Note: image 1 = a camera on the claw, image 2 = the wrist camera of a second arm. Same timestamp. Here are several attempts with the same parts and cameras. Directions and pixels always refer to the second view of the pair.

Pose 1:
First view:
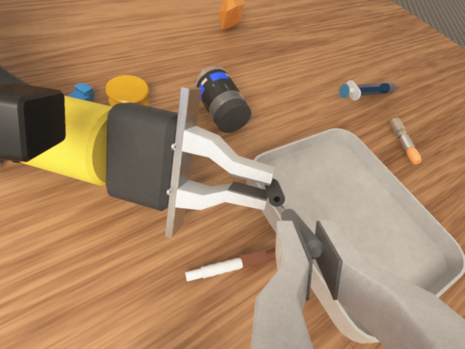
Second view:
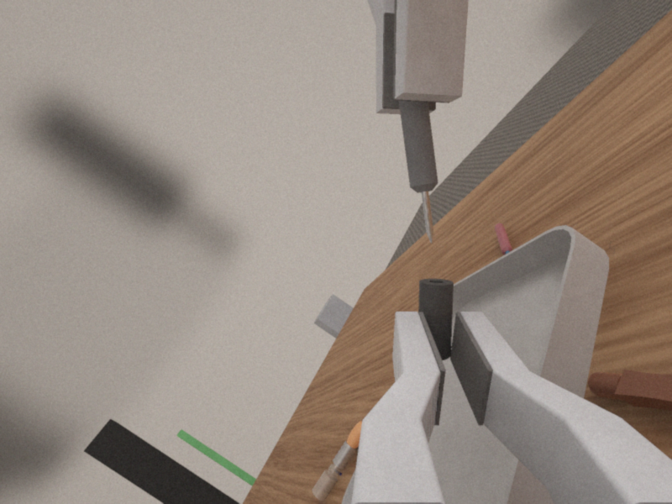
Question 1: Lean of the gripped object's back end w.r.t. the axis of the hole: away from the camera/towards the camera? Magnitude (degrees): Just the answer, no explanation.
away, 1 degree

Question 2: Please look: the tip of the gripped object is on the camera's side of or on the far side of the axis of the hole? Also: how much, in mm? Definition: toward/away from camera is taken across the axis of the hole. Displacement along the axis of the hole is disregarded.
camera's side, 1 mm

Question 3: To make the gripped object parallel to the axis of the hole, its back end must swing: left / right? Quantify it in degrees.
right, 9 degrees

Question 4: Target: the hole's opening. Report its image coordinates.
(436, 281)

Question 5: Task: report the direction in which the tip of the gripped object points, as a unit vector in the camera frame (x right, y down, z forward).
[0.14, 0.99, 0.07]

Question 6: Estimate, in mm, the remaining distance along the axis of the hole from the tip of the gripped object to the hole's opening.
12 mm

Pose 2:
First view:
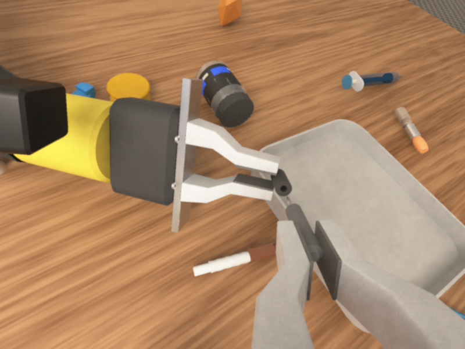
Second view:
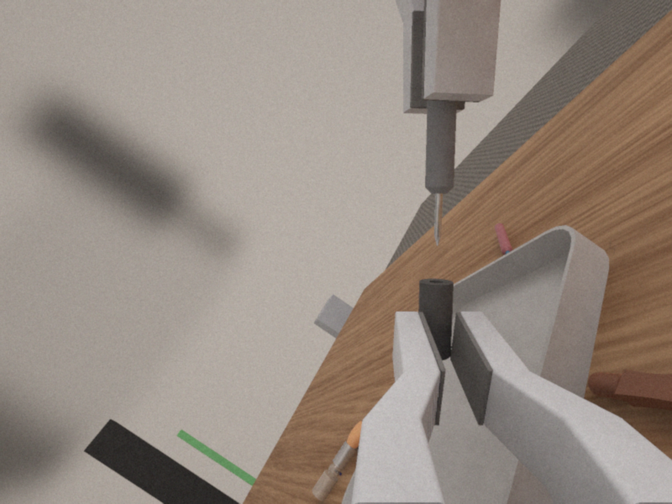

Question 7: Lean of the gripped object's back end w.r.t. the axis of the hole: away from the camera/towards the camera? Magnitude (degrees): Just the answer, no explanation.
0 degrees

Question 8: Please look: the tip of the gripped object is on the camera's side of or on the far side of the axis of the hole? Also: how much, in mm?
0 mm

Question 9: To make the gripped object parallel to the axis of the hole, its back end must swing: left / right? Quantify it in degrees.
0 degrees

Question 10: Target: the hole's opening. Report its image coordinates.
(436, 281)

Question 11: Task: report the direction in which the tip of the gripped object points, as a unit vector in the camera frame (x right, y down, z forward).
[0.00, 0.99, 0.12]

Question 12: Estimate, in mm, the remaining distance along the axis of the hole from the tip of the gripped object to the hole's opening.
11 mm

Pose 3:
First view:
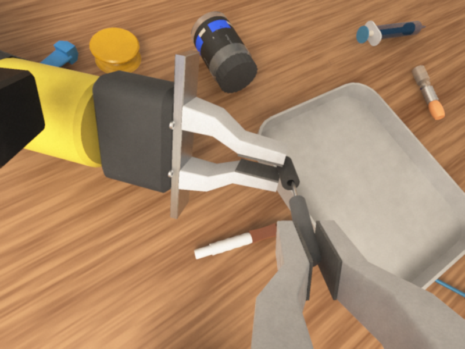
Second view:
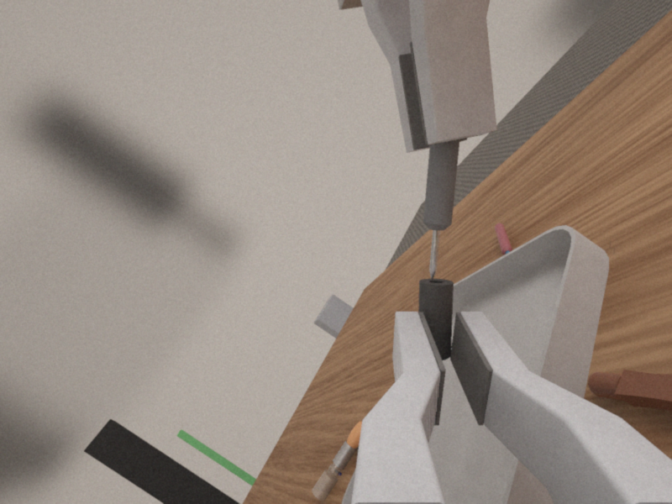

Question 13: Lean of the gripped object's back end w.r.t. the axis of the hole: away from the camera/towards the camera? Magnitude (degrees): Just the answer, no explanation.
towards, 2 degrees

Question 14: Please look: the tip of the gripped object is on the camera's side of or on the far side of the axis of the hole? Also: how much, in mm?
0 mm

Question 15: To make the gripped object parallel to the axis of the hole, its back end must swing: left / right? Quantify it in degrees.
left, 3 degrees

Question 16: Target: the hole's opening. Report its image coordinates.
(436, 281)

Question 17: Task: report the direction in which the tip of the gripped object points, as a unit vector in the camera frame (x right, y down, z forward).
[-0.05, 0.99, 0.16]

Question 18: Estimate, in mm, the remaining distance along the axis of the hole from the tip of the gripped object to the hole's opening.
0 mm
